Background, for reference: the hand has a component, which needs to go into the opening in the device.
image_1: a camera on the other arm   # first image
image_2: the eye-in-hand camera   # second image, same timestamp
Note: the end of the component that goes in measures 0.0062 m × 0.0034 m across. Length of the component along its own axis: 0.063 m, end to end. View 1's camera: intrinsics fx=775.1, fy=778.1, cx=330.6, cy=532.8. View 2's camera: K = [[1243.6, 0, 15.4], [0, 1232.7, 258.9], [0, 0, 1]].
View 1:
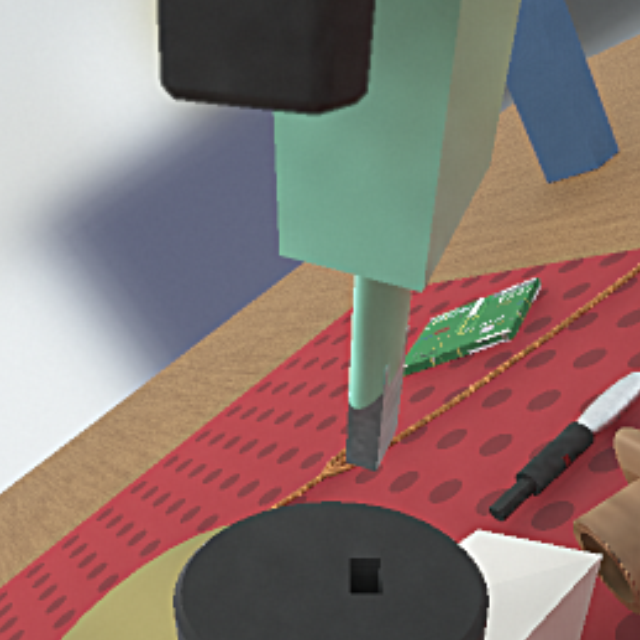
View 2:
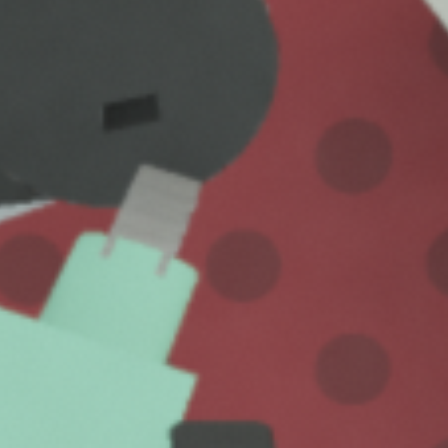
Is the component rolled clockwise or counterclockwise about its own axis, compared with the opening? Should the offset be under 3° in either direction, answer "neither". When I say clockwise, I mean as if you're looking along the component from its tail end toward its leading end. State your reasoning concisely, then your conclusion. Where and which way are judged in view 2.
Across its leading end, its midline runs from [139, 175] to [198, 194]
Matched to the opening, that would run from [139, 184] to [199, 185]
So it's rolled about 22° clockwise
Answer: clockwise

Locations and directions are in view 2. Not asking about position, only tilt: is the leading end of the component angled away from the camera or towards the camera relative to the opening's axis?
towards

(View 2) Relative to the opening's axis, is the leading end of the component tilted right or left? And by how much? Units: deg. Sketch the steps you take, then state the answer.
Leading end at [168, 184]
30 mm back along its center line: [72, 406]
If it were straight, that would be at [198, 397]
The difference has a component of 127.3 px left
At about 12.19 px/mm, that's 127.3 / 12.19 = 10.4 mm
Its tail end leans asin(10.4 / 30) = 20° that way, so its leading end points right
Answer: right, 20°
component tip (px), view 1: [371, 447]
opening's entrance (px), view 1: [365, 575]
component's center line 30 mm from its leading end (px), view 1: [395, 167]
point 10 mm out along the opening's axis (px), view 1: [368, 497]
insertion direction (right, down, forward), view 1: [0.00, 0.83, 0.55]
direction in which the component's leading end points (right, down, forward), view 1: [-0.02, 0.59, 0.81]
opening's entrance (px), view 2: [129, 113]
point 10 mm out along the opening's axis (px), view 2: [135, 164]
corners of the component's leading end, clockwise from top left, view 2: [142, 163], [202, 182], [195, 206], [136, 187]
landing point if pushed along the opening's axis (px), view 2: [158, 109]
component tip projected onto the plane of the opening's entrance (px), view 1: [367, 559]
